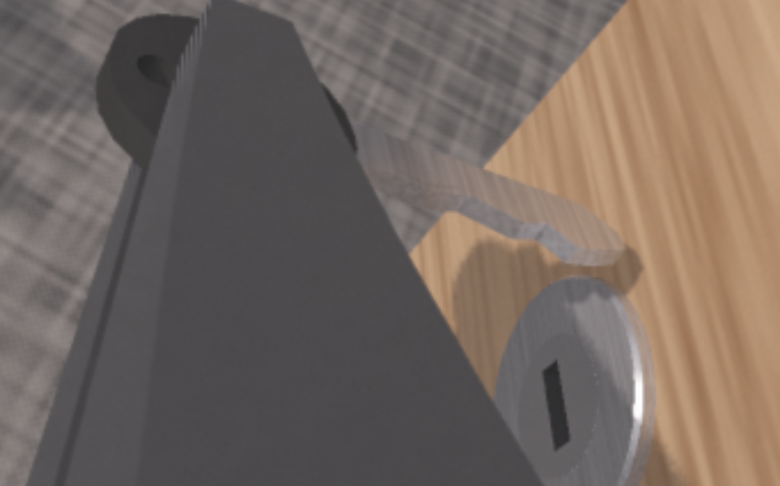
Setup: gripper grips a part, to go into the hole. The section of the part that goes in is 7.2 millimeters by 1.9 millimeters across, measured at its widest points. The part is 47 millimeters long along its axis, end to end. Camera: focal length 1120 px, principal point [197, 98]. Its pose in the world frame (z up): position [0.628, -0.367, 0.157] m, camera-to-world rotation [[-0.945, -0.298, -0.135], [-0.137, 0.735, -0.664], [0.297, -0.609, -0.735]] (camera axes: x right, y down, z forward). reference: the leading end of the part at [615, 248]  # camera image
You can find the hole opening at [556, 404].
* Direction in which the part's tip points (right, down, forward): [0.92, 0.33, 0.22]
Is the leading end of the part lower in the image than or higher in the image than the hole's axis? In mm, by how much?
Higher, 15 mm
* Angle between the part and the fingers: 90°
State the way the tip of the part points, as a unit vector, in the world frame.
[-1.00, -0.03, -0.09]
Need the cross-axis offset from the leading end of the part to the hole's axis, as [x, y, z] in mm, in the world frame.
[-0.6, 7.6, -15.0]
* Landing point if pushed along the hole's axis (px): [634, 253]
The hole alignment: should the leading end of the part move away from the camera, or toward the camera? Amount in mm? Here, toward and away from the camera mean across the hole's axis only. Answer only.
Away, 8 mm
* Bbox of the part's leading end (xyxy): [605, 232, 625, 264]
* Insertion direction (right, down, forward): [0.95, 0.24, 0.19]
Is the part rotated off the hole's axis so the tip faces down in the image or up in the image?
Down
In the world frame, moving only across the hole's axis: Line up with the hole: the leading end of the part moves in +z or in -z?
-z
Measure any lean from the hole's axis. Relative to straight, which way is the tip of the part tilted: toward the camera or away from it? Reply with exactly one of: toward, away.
away
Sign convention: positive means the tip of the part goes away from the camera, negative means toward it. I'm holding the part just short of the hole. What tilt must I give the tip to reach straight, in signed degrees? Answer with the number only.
-3
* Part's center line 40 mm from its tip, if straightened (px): [174, 143]
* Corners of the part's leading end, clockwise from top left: [617, 232], [625, 249], [612, 264], [605, 248]
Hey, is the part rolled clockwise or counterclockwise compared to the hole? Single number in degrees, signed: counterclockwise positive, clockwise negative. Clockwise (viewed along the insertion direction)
+15
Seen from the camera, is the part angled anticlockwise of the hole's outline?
Yes
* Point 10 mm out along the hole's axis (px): [458, 384]
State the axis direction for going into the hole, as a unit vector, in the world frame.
[-1.00, -0.08, 0.00]
